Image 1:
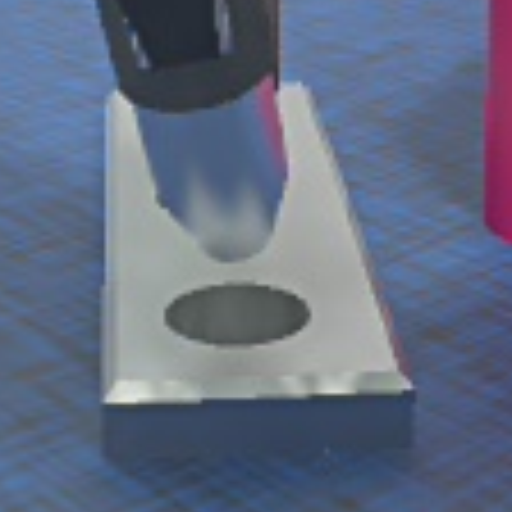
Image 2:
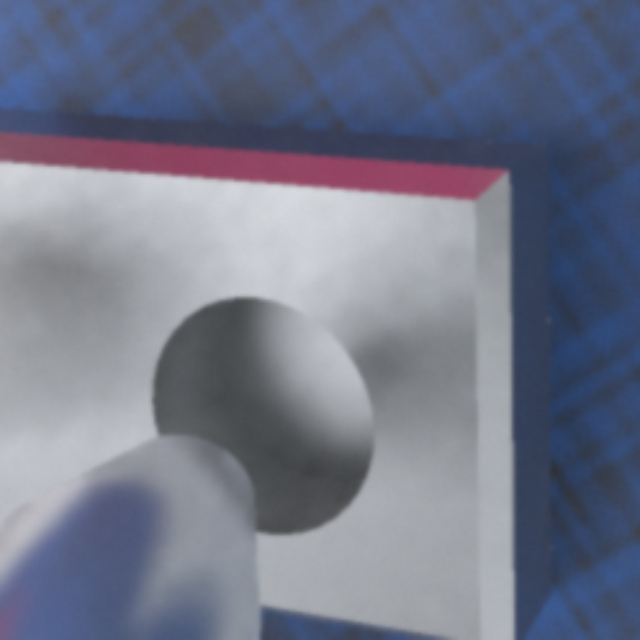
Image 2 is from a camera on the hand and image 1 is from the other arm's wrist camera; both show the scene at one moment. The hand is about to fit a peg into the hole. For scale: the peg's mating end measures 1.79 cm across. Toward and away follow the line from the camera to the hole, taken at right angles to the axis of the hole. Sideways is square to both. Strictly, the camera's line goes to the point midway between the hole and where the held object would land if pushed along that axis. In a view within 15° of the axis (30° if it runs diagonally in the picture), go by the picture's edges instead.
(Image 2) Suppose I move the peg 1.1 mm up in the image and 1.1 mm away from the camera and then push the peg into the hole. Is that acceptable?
No. Swing the peg's rear end 16° up in the image and 4° away from the camera, pivoting on its leading end. Then make that move, and push it straight in.
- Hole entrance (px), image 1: [237, 313]
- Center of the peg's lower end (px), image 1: [236, 239]
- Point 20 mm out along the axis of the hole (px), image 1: [235, 176]
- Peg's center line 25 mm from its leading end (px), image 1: [200, 81]
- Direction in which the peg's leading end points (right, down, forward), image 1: [0.28, 0.82, 0.50]
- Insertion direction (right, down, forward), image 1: [0.08, 0.94, 0.32]
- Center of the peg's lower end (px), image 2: [185, 493]
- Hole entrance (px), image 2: [260, 417]
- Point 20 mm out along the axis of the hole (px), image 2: [82, 551]
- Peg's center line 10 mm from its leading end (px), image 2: [122, 599]
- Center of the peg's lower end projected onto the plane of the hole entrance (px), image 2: [277, 421]
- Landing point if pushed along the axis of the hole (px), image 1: [237, 318]
